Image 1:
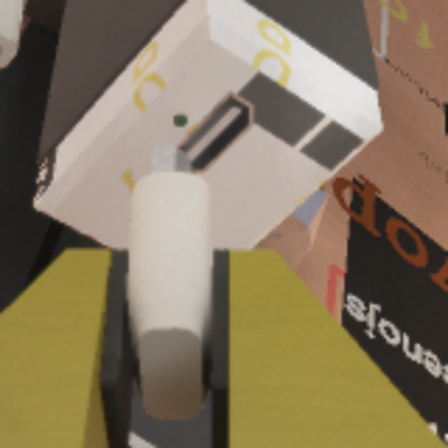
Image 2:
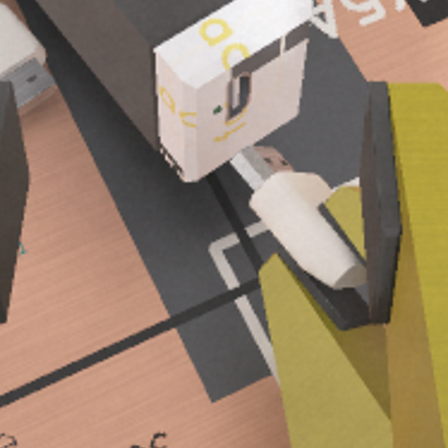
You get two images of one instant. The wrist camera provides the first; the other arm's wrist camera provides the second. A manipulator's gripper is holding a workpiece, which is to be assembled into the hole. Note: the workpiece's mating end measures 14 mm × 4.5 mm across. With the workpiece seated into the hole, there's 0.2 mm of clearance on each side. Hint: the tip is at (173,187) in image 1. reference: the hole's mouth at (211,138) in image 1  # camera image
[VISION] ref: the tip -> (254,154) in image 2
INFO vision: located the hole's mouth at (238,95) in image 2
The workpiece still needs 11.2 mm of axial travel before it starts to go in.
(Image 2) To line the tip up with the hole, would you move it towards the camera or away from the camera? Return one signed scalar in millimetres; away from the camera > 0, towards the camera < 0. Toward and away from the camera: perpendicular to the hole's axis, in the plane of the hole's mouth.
-0.4
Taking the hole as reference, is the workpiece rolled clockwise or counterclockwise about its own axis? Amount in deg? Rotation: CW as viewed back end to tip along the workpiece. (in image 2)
Counterclockwise, 38°
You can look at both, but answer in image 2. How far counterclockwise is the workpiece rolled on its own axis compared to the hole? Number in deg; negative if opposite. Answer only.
+38
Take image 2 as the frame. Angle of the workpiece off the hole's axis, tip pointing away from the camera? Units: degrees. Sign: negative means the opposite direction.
+1
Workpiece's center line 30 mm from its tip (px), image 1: (171,369)
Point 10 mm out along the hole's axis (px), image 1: (211,187)
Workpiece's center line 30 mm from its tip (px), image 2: (355,271)
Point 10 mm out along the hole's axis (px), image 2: (270,132)
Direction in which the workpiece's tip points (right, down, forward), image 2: [-0.60, -0.68, 0.42]
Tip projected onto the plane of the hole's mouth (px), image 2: (219,112)
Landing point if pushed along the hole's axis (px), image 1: (176,131)
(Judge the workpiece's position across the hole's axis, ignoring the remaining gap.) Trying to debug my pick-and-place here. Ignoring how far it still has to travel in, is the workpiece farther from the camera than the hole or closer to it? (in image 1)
Closer
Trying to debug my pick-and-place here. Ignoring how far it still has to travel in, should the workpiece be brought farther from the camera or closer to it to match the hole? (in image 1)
Farther
